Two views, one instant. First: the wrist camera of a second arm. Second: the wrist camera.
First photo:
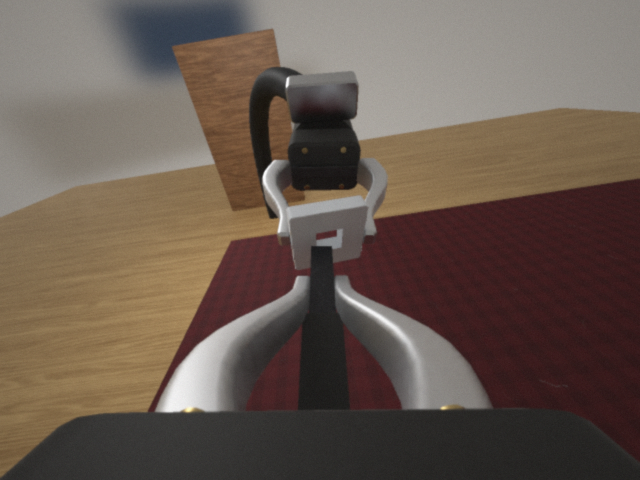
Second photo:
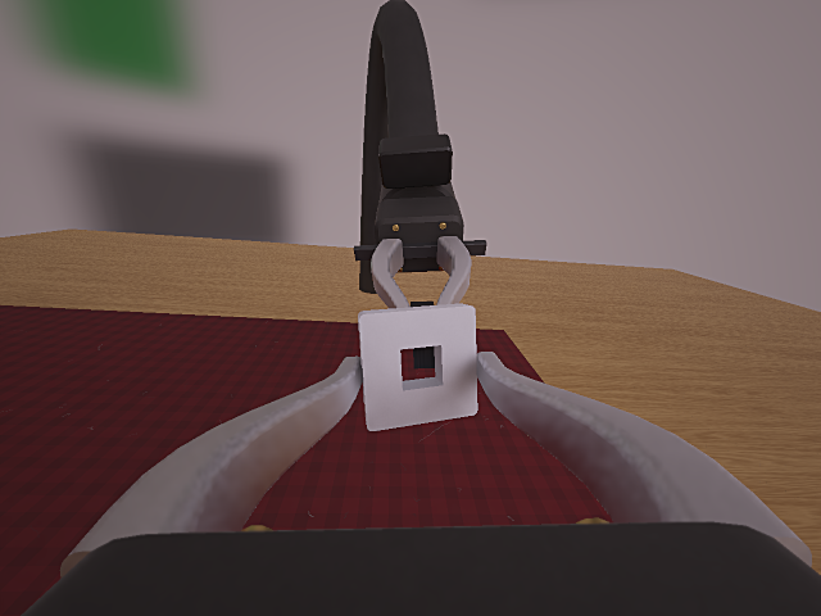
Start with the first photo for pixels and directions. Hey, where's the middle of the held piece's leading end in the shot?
x=329, y=240

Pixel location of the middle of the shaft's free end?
x=321, y=253

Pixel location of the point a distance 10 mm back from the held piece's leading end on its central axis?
x=325, y=230

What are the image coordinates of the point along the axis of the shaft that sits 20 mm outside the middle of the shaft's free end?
x=321, y=231

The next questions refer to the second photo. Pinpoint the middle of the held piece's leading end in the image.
x=415, y=360

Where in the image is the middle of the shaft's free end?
x=426, y=355

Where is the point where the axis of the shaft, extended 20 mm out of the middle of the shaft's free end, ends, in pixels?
x=428, y=372

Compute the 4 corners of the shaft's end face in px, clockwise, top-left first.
x=412, y=343, x=439, y=342, x=440, y=367, x=413, y=368

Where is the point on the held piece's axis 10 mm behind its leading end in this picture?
x=421, y=367

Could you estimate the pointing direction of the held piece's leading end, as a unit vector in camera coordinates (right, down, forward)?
[-0.22, -0.11, 0.97]

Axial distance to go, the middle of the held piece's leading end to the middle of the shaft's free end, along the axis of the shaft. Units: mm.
9.4 mm

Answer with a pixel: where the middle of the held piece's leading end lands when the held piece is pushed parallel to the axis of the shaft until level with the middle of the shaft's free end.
x=415, y=353

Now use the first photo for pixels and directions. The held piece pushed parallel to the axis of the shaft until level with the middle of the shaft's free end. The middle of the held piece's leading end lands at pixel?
x=329, y=251

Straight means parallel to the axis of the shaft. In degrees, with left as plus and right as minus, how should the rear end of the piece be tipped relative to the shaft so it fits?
-13.8°

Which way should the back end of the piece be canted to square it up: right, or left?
It should be canted right.

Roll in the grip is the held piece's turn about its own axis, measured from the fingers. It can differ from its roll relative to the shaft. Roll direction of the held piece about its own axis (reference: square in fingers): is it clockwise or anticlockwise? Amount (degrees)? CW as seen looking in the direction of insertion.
anticlockwise, 0.4°

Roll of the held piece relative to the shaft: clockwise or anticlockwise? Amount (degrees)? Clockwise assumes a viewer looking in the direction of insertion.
0.0°

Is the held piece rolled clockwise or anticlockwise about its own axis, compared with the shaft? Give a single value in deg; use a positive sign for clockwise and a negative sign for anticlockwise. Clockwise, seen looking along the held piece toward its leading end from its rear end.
0.0

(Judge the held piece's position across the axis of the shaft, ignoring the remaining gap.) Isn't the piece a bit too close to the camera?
Yes

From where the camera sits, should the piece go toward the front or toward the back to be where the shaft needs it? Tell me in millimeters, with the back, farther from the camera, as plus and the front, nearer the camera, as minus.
+1.2 mm

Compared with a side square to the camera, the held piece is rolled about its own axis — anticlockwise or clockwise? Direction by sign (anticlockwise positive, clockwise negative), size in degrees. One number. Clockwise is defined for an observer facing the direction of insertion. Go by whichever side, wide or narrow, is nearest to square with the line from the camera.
+15.5

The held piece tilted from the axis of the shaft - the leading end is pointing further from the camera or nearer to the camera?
further

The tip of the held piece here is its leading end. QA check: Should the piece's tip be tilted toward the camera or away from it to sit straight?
The tip should be tilted 3.4° toward the camera.

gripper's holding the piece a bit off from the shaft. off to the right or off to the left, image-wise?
to the right

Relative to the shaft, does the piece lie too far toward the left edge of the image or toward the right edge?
It lies too far toward the right edge.

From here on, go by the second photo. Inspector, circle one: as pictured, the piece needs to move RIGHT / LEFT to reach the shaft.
Right

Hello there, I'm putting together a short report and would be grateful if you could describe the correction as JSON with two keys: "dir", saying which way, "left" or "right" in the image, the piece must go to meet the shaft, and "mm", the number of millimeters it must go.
{"dir": "right", "mm": 4.8}
